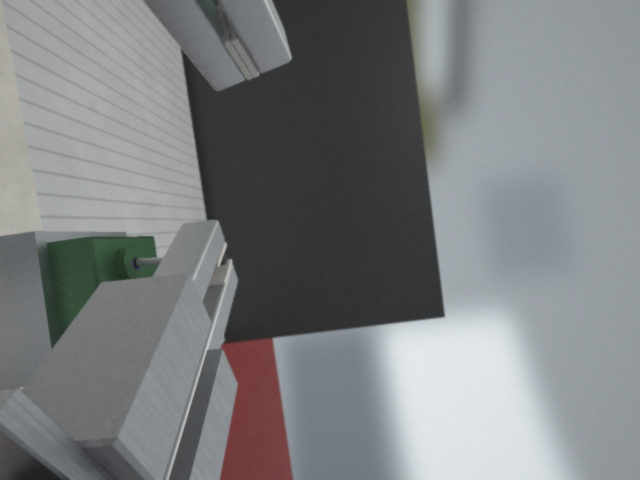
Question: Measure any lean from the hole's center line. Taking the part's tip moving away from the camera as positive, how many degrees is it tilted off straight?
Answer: 2°

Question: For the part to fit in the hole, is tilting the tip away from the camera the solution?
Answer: No

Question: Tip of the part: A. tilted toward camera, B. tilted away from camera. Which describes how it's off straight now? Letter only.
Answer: B

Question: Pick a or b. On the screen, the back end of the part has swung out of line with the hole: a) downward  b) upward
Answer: a

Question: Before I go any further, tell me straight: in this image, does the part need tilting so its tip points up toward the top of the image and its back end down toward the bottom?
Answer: No

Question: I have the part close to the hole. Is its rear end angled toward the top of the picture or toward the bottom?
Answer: Bottom
